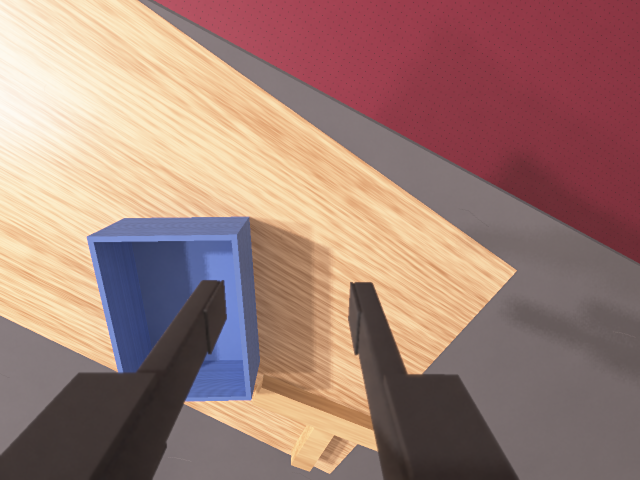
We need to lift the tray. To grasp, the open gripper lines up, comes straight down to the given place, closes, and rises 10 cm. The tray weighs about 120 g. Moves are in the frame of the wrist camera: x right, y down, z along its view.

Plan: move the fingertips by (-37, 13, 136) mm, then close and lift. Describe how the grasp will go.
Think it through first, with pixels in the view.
Open fingertips: (226, 286) and (290, 287)
Their height above the table: 20 mm
Way in: clear.
The fingers overlap it by 29 mm from their tips.
Width at the pads: 4 mm
Once gripped, the pads press on it head-on.
Weight: about 120 g
Center of mass: (190, 305), 52 mm horizontally from the middle of where it's gripped
The pads can hold that.
Answer: It's held firmly, and lifts cleanly.

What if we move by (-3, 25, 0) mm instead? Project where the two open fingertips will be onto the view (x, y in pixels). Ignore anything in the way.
(217, 359) and (340, 360)

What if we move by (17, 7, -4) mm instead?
(264, 318) and (390, 319)
